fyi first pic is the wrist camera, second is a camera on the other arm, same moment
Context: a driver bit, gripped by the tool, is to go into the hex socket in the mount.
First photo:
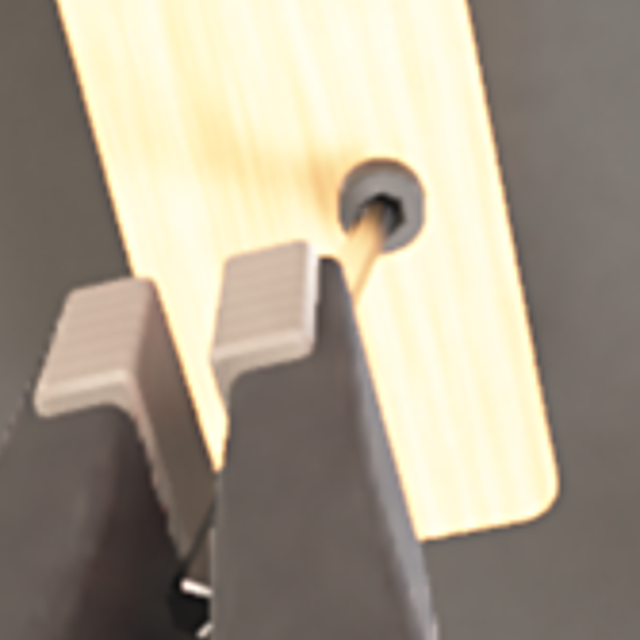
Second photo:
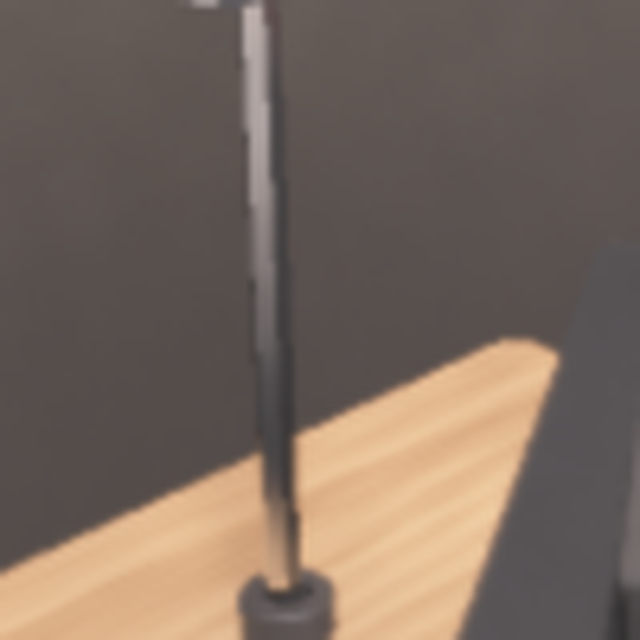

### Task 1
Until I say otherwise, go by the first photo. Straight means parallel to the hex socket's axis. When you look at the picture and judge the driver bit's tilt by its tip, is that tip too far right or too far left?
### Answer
The tip is too far right.
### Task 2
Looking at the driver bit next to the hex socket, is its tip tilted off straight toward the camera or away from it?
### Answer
Its tip is tilted off away from the camera.
